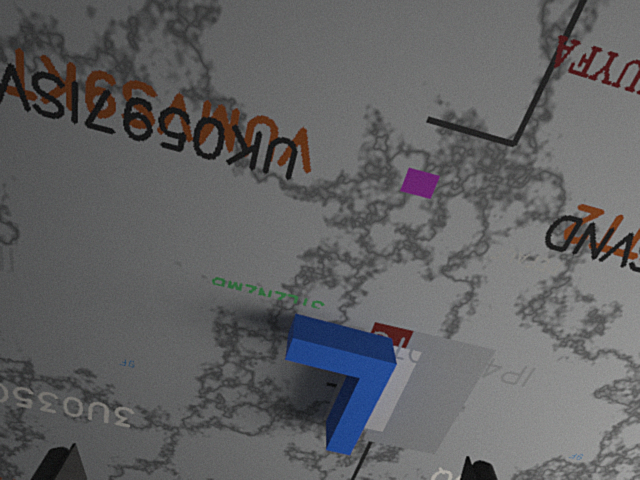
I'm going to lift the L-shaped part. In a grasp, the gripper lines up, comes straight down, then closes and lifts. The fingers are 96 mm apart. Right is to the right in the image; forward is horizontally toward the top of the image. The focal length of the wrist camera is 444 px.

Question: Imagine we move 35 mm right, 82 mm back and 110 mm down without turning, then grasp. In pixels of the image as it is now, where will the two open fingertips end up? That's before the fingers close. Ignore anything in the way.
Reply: (277, 381) and (450, 387)

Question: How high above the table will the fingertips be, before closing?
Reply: 12 mm

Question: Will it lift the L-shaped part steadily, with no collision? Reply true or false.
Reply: true
